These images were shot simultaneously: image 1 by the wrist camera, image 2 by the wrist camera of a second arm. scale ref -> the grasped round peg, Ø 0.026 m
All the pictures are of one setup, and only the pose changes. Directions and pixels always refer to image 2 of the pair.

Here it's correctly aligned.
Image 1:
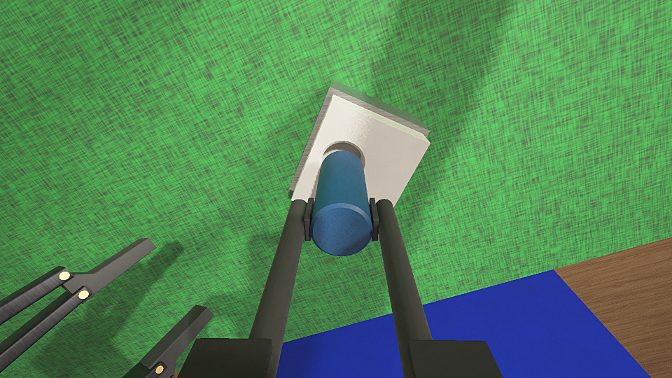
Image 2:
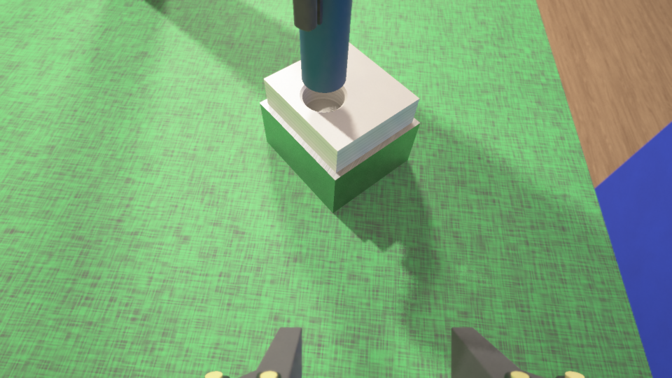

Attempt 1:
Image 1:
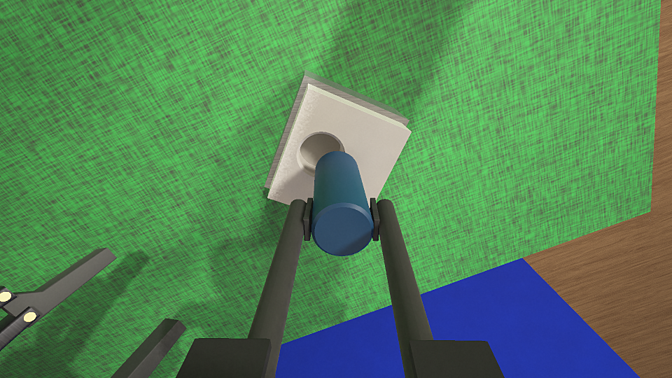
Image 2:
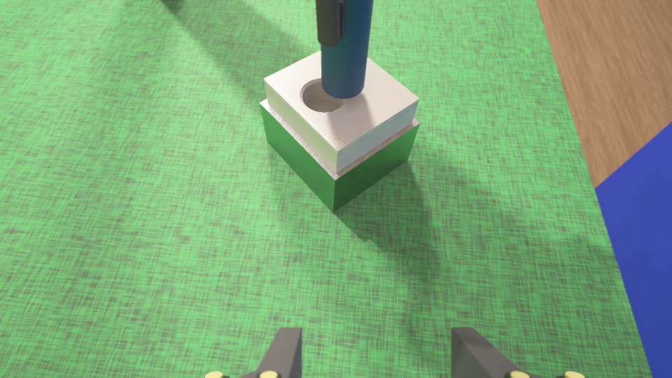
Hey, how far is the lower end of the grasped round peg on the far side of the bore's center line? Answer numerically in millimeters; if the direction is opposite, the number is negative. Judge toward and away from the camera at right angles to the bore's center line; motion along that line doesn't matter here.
4.6
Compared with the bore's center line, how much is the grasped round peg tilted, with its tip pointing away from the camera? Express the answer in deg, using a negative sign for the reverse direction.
2

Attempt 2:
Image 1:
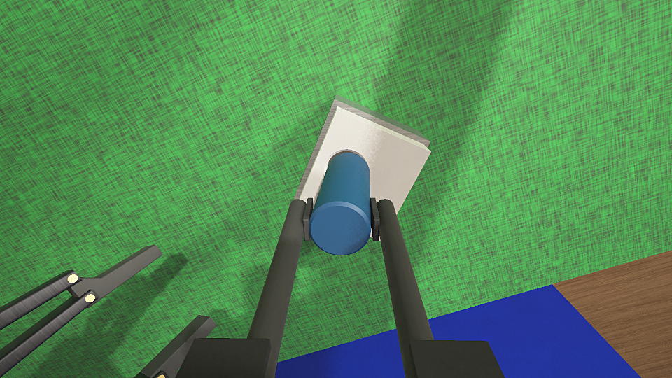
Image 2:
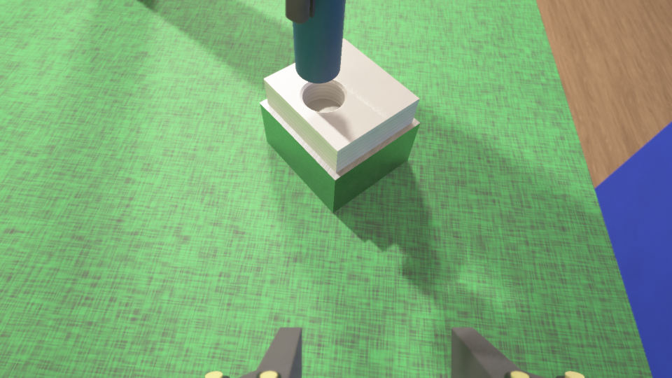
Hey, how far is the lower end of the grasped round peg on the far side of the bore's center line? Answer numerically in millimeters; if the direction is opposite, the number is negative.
3.2
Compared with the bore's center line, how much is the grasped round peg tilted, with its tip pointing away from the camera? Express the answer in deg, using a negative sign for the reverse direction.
5

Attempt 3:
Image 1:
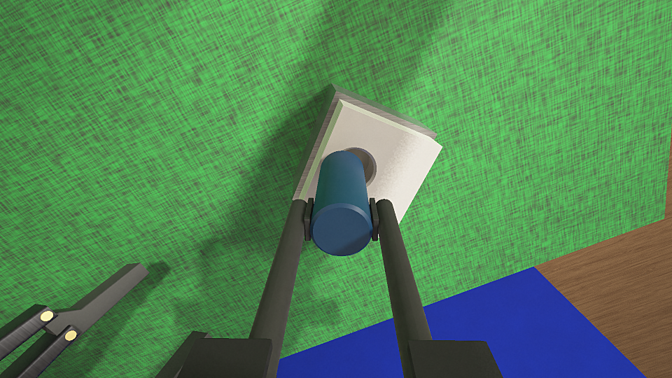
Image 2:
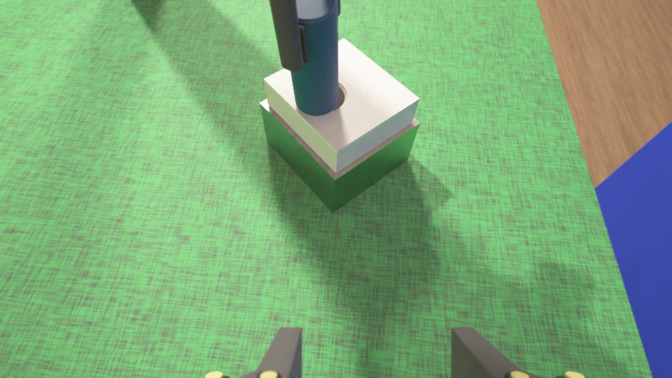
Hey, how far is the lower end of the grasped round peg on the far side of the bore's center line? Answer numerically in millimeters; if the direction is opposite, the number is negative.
-5.7
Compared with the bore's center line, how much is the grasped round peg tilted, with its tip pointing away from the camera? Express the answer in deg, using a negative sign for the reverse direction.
6

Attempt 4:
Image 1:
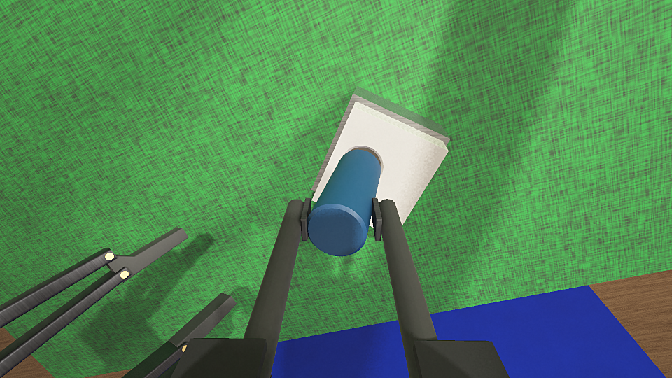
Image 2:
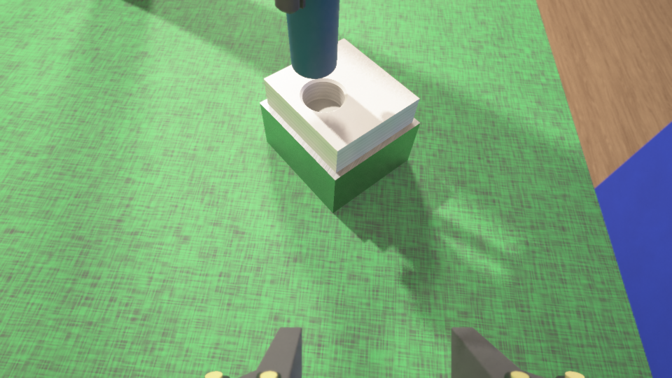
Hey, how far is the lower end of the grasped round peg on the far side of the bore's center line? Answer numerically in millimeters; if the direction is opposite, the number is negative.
3.1
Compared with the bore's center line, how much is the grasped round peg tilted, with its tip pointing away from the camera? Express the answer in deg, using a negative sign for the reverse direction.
5

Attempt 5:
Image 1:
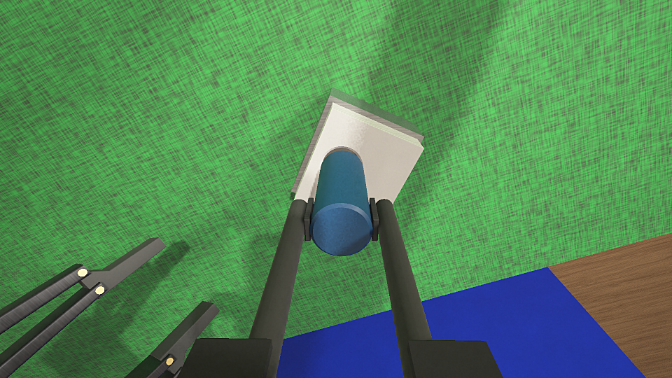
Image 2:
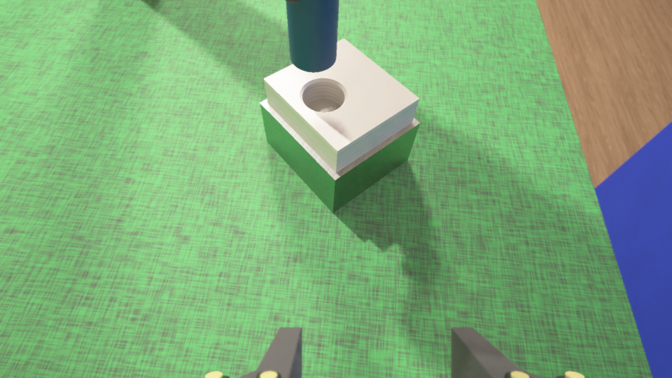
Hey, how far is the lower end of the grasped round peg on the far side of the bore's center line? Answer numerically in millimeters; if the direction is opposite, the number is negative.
3.9
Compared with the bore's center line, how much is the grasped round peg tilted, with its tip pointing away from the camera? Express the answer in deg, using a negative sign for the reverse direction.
0
